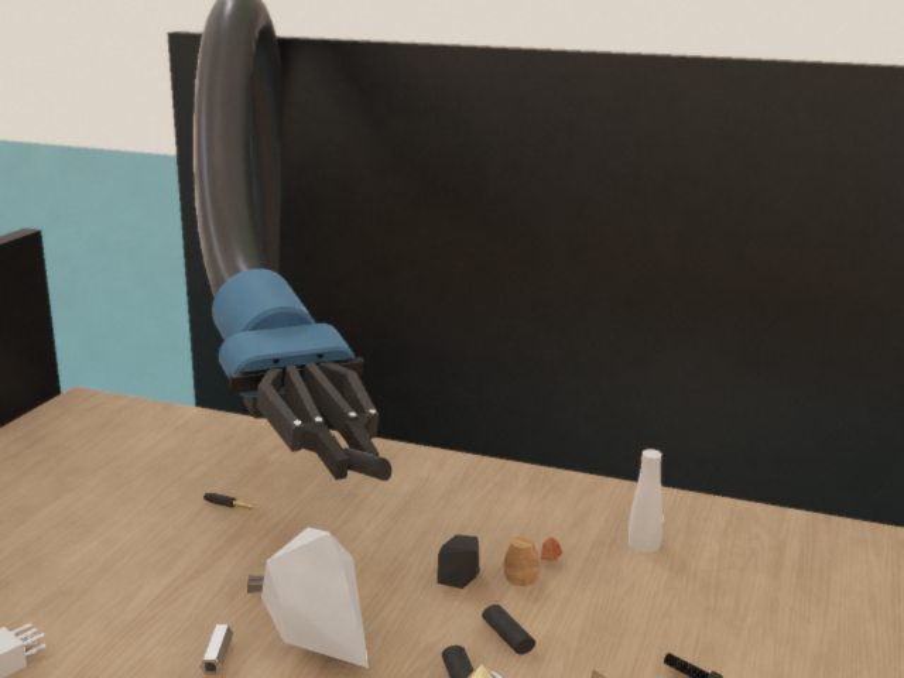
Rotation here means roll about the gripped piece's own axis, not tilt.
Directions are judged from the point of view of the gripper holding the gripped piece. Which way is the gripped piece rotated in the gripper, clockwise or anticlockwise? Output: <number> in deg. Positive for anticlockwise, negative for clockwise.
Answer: -17
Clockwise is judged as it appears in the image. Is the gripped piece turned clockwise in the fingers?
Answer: no
